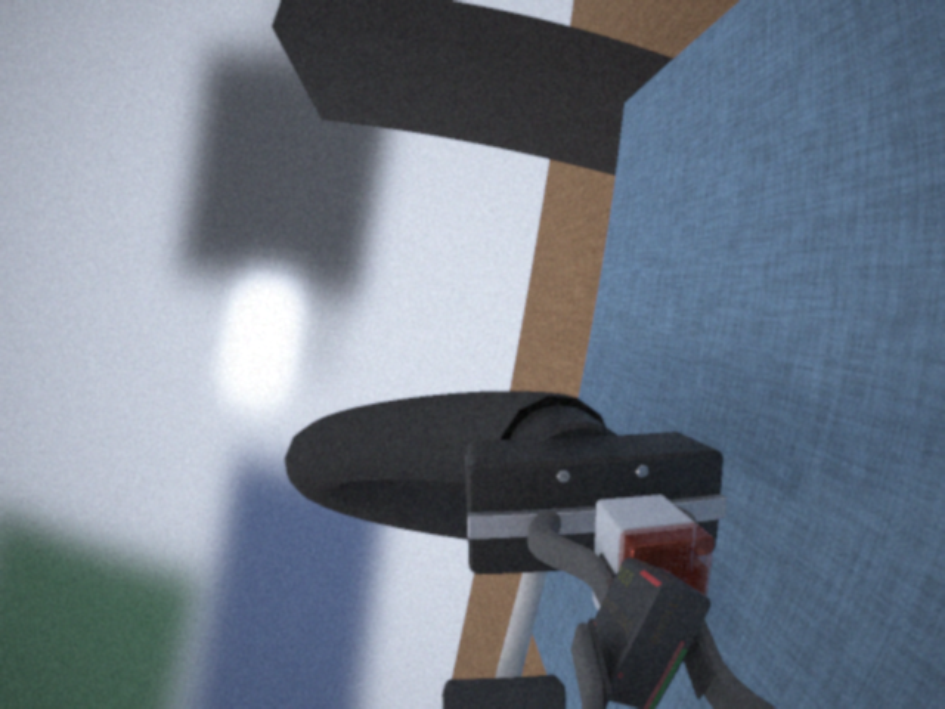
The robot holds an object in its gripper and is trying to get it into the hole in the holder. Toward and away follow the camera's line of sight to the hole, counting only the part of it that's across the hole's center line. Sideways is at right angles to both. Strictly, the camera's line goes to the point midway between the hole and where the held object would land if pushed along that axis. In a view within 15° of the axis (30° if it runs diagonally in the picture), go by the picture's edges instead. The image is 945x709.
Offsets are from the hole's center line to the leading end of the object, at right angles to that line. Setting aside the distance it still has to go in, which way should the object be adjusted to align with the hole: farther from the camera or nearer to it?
Farther
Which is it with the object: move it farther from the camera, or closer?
Move it farther from the camera, 9 mm.
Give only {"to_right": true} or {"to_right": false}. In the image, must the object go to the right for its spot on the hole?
{"to_right": true}
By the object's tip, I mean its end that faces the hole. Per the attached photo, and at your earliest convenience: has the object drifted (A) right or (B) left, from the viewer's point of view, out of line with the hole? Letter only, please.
B
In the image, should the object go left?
No
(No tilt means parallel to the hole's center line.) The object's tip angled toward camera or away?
away
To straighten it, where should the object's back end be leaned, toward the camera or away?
It should be leaned away from the camera.
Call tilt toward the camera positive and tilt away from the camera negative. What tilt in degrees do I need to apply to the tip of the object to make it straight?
+7°
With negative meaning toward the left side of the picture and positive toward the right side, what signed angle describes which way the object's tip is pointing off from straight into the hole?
-6°
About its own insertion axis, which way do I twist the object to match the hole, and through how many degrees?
Counterclockwise, through 26 degrees.
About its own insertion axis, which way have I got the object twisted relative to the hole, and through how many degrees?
Clockwise, through 26 degrees.
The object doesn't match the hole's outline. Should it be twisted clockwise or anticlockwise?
anticlockwise
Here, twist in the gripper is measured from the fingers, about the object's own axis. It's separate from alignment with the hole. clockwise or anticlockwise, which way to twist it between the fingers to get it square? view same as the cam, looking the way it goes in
anticlockwise
